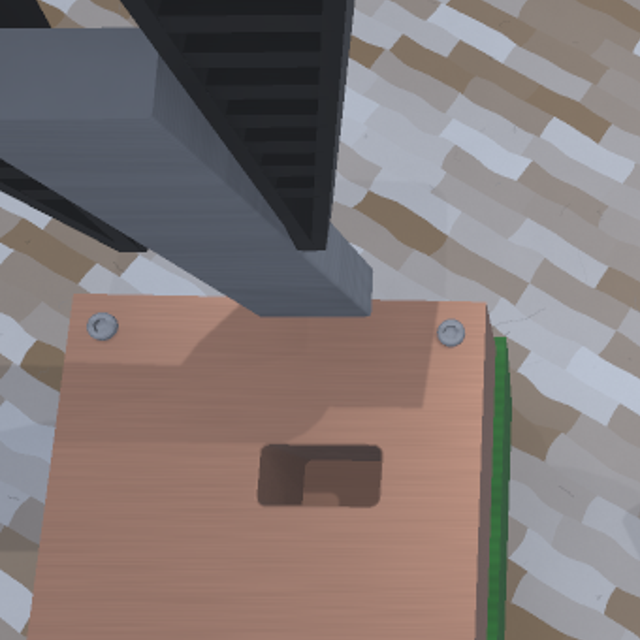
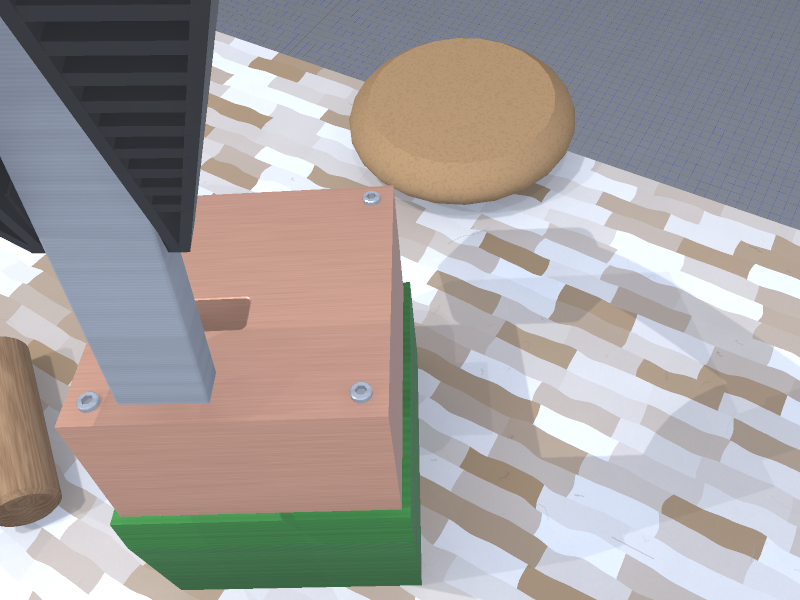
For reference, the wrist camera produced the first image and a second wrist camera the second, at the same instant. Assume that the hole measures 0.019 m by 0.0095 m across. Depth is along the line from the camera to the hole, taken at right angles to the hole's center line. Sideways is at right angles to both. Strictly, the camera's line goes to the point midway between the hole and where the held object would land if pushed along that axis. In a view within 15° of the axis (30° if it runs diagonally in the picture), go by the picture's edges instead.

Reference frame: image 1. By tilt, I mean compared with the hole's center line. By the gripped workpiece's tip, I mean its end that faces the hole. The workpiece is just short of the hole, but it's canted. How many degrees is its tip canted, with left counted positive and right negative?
-4°
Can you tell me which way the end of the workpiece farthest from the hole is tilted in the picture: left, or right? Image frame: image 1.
Left
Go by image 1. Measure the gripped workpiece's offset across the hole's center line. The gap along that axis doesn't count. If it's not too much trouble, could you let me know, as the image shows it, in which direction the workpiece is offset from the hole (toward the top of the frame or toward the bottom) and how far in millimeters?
Toward the top of the frame, 27.3 mm
